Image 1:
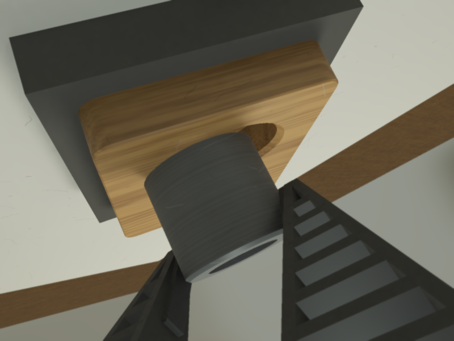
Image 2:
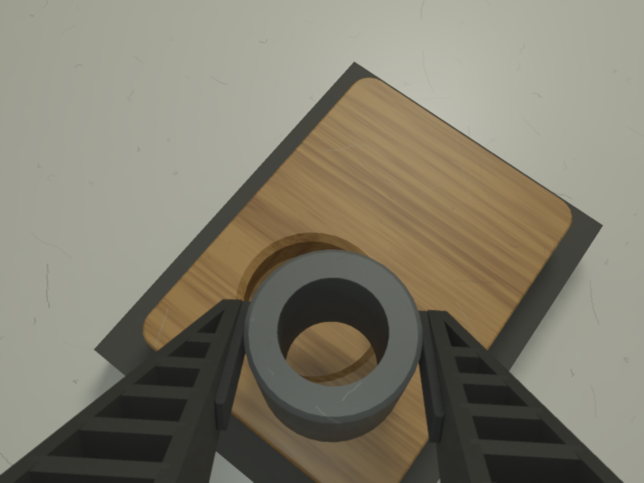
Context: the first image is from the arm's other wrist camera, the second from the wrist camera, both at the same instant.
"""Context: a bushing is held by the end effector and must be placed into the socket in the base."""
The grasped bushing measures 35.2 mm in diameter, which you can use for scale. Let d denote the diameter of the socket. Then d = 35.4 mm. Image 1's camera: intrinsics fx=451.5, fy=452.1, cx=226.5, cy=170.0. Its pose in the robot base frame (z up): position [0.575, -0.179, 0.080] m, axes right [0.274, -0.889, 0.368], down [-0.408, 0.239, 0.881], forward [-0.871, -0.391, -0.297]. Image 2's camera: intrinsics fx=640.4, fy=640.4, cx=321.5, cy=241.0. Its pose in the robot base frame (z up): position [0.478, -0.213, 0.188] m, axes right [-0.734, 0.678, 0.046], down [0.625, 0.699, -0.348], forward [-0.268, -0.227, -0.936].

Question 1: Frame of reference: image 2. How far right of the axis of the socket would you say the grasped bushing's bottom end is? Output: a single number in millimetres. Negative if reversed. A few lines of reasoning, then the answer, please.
Leading end at (331, 365), socket at (312, 304)
Gap along the axis ≈ 3.3 mm
Pushed straight in, it lands at (330, 368)
Its miss has a component of 17.5 px right
Scale that way ≈ 4.02 px/mm
Offset = 17.5 / 4.02 = 4.4 mm
Final answer: 4.4
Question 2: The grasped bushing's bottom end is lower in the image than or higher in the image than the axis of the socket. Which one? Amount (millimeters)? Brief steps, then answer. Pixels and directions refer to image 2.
Leading end at (331, 365), socket at (312, 304)
Gap along the axis ≈ 3.3 mm
Pushed straight in, it lands at (330, 368)
Its miss has a component of 63.5 px down in the image
Scale that way ≈ 3.98 px/mm
Offset = 63.5 / 3.98 = 16.0 mm
Final answer: 16.0 mm lower
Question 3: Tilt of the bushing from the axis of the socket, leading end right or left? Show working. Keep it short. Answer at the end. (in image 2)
Leading end at (331, 365)
30 mm back along its center line: (333, 331)
If it were straight, that would be at (340, 340)
The difference has a component of 7.2 px left
At about 5.1 px/mm, that's 7.2 / 5.1 = 1.4 mm
Its back end leans asin(1.4 / 30) = 3° that way, so its leading end points right
Final answer: right
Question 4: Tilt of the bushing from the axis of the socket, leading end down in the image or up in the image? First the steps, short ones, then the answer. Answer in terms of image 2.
Leading end at (331, 365)
30 mm back along its center line: (333, 331)
If it were straight, that would be at (340, 340)
The difference has a component of 9.1 px up in the image
At about 5.05 px/mm, that's 9.1 / 5.05 = 1.8 mm
Its back end leans asin(1.8 / 30) = 3° that way, so its leading end points down in the image
Final answer: down
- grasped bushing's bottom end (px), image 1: (198, 163)
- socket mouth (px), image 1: (230, 154)
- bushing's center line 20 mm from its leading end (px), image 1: (226, 222)
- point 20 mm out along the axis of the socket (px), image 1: (253, 209)
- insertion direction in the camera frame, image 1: [-0.37, -0.88, 0.30]
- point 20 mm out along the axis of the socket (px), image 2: (315, 281)
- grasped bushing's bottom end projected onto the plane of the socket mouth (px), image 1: (194, 154)
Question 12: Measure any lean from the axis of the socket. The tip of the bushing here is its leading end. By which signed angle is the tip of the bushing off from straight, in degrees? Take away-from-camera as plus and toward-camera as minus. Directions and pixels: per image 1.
-2°
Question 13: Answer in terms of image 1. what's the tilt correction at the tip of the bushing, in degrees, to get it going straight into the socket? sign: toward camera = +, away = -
-2°
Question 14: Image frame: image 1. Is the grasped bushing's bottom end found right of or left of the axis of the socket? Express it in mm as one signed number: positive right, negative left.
-10.5
